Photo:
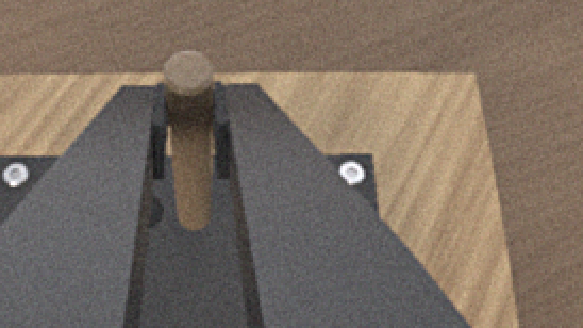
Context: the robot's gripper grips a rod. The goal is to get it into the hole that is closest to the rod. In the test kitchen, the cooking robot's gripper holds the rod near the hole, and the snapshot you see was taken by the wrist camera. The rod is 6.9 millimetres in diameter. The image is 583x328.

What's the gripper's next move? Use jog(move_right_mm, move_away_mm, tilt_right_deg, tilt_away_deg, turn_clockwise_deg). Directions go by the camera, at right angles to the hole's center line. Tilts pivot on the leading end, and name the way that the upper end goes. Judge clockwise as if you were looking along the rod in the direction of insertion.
jog(-10.7, 5.3, 1, 6, 0)
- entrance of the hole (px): [142, 211]
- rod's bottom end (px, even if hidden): [194, 214]
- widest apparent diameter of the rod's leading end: 27 px
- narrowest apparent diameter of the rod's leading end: 25 px
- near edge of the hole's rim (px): [144, 230]
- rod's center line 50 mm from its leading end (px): [190, 110]
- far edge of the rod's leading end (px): [193, 202]
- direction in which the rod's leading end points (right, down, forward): [0.03, 0.41, 0.91]
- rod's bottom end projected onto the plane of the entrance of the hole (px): [194, 229]
